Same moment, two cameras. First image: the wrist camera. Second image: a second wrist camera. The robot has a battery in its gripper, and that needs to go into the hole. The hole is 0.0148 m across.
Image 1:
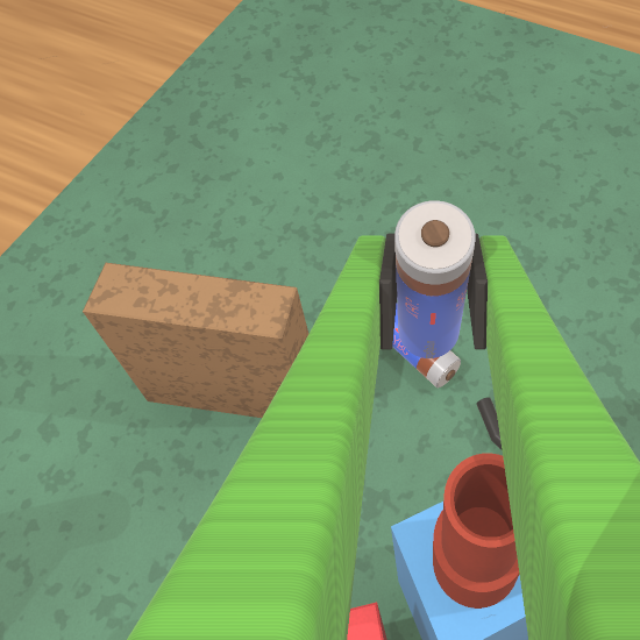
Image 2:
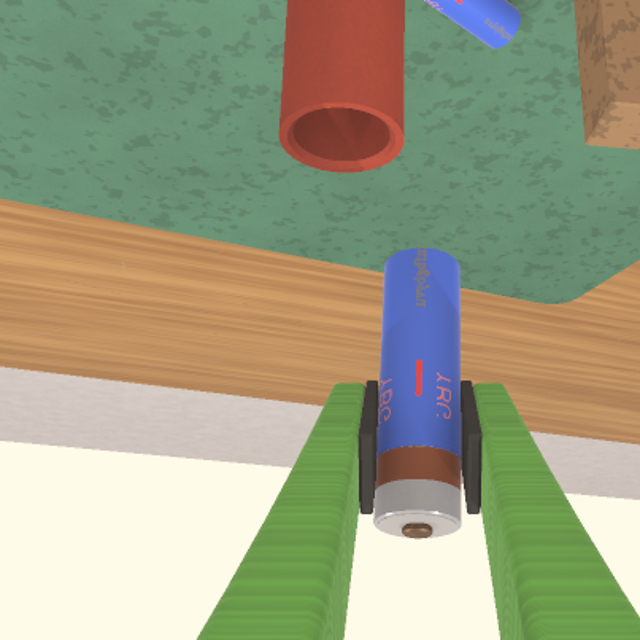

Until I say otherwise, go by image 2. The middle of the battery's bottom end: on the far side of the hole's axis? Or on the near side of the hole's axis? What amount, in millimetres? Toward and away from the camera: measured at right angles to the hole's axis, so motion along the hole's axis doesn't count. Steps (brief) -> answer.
Image 2: tip at [422, 267], hole at [341, 139]
Image 1: tip at [428, 329], hole at [489, 498]
Let g be the gap along the axis, d the offset away from image 2's camera, and s the offset to the right in image 2
s ≈ 13.8 mm
In image 2 it looks 22.8 mm out along the axis: 0.84 g + 0.55 d - 0.03 s = 22.8
In image 1 it looks 32.2 mm out along the axis: 0.28 g + 0.93 d - 0.22 s = 32.2
Solving: g = 3.5 mm, d = 36.8 mm
So: 36.8 mm to the far side
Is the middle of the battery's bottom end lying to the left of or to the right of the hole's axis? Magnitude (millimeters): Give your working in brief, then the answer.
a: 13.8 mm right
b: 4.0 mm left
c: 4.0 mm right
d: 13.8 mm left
Tip at [422, 267], hole at [341, 139]
Gap along the axis ≈ 3.9 mm
Pushed straight in, it lands at [422, 249]
Its miss has a component of 80.8 px right
Scale that way ≈ 5.84 px/mm
Offset = 80.8 / 5.84 = 13.8 mm
So: a
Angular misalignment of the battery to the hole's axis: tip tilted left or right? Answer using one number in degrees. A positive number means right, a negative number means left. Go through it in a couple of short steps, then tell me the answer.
Tip at [422, 267]
50 mm back along its center line: [417, 526]
If it were straight, that would be at [423, 536]
The difference has a component of 7.5 px left
At about 6.04 px/mm, that's 7.5 / 6.04 = 1.2 mm
Its tail end leans asin(1.2 / 50) = 1° that way, so its tip points right
So: 1
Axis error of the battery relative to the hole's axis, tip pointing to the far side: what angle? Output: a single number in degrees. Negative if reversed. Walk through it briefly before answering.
If it were straight, the battery would be seen about 65° from end-on
It's seen about 56° from end-on
Its tail end leans 65 - 56 = 9° to the near side, so its tip points to the far side
So: 9
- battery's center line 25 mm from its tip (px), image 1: [431, 288]
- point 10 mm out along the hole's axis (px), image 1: [492, 483]
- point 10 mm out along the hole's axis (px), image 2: [339, 197]
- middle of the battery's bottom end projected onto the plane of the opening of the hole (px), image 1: [428, 336]
